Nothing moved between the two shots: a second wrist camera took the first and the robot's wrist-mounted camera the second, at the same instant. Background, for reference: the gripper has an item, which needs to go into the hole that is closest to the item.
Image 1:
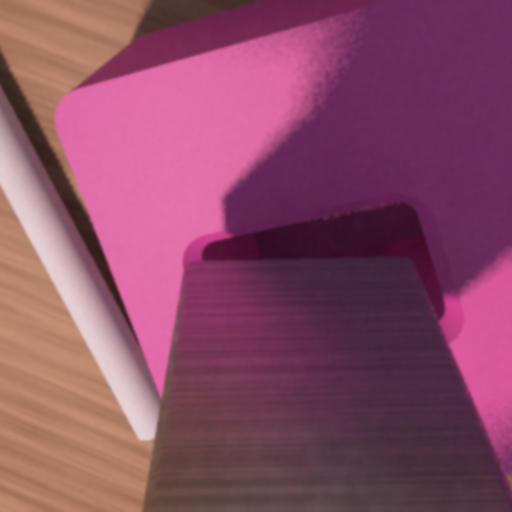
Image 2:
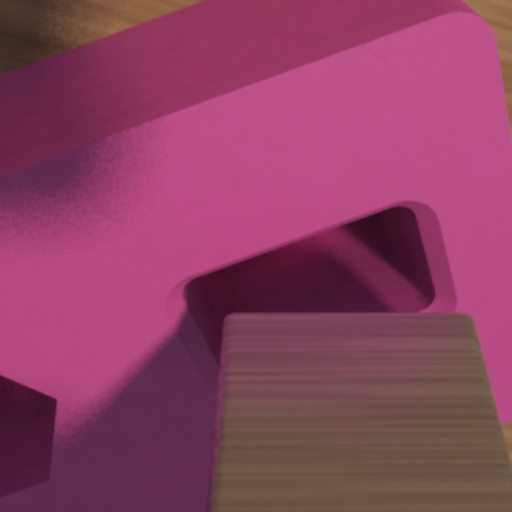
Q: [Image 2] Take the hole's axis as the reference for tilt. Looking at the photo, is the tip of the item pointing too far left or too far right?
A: It's pointing too far right.

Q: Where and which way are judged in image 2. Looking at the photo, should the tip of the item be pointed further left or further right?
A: It should be pointed further left.

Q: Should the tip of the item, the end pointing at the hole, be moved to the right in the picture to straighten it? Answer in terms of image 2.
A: No

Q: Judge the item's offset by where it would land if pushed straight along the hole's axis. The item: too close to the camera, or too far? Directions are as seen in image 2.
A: Too far

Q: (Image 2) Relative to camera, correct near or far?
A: Near

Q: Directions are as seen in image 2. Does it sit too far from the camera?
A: Yes.

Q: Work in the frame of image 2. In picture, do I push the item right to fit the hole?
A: No

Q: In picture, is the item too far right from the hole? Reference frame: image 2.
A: Yes

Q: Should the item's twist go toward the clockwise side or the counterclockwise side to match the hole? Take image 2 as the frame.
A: counterclockwise

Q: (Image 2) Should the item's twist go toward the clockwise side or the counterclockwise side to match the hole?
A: counterclockwise
